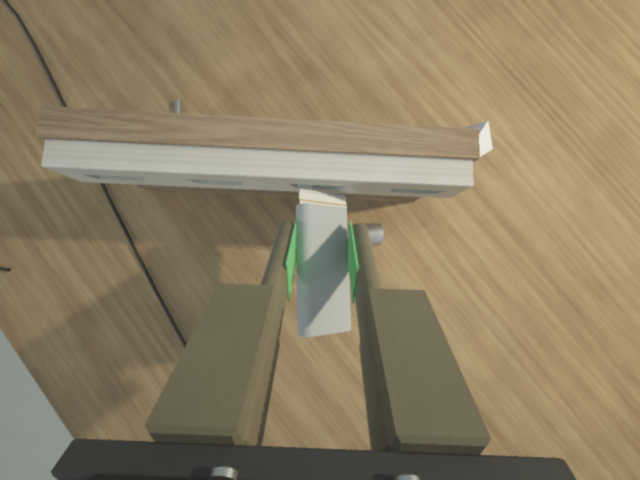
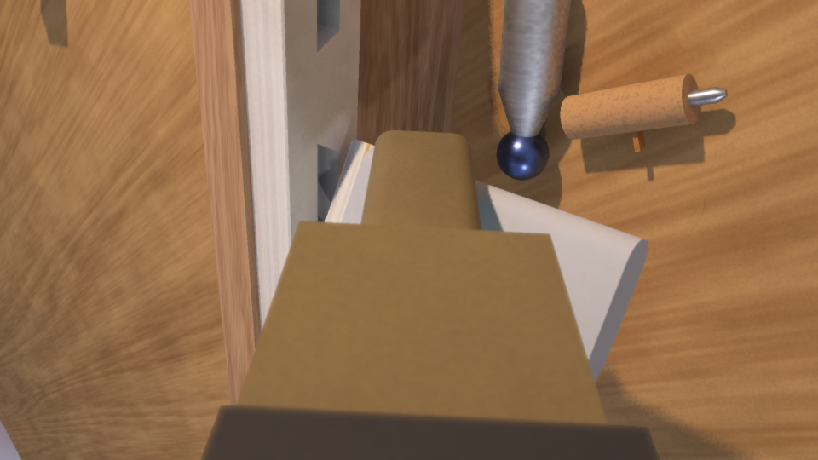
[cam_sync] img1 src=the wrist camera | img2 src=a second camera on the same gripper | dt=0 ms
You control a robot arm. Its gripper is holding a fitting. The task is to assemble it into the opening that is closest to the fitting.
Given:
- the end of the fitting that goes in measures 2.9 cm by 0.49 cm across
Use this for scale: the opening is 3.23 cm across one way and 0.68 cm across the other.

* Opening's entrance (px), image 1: (318, 187)
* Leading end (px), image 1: (321, 193)
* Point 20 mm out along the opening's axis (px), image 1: (317, 223)
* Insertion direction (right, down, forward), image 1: [0.04, -0.99, 0.11]
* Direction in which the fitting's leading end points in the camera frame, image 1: [-0.02, -0.99, 0.13]
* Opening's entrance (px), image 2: (327, 199)
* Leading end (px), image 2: (340, 195)
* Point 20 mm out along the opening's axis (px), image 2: (385, 228)
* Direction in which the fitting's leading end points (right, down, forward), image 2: [-0.76, -0.33, 0.57]
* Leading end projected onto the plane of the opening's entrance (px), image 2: (331, 190)
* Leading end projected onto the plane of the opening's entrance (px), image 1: (321, 188)
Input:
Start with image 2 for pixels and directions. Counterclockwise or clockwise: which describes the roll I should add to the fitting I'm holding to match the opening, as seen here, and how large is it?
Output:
Counterclockwise, 27°.
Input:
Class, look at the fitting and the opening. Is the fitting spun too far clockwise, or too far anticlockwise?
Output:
clockwise
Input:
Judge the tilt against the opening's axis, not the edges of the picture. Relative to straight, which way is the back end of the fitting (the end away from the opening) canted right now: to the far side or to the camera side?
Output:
Camera side
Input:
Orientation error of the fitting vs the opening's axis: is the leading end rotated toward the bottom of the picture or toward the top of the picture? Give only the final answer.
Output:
Down
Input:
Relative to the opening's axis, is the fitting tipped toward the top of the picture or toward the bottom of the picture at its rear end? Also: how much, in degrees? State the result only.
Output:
Up, 2 degrees
